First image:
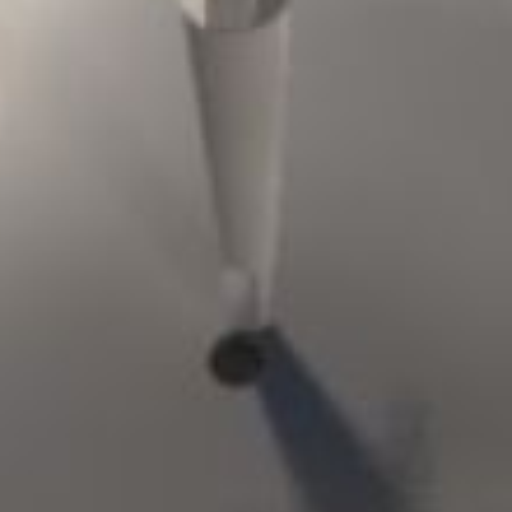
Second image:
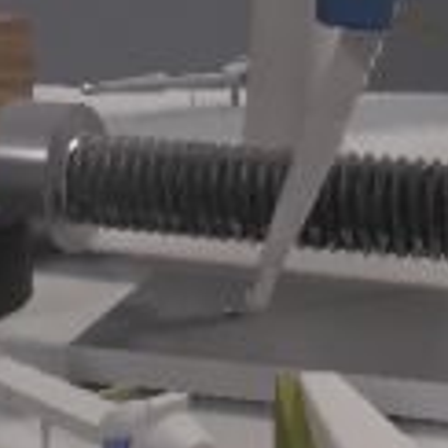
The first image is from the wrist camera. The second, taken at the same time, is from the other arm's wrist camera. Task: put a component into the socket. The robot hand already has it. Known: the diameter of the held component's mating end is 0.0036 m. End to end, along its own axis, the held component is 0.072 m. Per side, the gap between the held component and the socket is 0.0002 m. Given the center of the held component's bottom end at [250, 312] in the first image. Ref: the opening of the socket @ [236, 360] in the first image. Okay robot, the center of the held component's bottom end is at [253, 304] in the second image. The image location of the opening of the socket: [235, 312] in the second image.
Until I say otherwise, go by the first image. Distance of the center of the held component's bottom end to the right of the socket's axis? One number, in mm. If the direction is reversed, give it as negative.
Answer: +0.3

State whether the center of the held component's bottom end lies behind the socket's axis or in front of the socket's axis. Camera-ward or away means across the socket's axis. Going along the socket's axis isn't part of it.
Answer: behind

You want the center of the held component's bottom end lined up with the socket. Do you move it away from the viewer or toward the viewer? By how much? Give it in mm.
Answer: toward, 3.2 mm

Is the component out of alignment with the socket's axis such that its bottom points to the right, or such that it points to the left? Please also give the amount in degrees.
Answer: right, 9 degrees

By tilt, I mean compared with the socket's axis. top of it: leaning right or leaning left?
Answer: left

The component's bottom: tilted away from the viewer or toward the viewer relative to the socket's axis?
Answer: toward

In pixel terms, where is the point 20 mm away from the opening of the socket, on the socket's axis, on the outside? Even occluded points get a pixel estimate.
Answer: [253, 273]

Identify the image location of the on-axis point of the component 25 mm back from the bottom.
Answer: [238, 69]

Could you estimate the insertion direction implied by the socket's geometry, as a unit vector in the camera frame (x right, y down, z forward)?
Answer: [-0.01, 0.32, 0.95]

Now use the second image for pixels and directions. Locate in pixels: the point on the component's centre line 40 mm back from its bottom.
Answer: [351, 64]

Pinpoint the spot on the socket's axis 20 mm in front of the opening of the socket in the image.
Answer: [236, 190]

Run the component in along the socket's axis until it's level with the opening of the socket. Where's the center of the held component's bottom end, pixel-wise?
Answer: [253, 315]

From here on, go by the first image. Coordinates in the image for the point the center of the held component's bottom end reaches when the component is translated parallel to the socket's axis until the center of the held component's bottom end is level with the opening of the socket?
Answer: [248, 319]
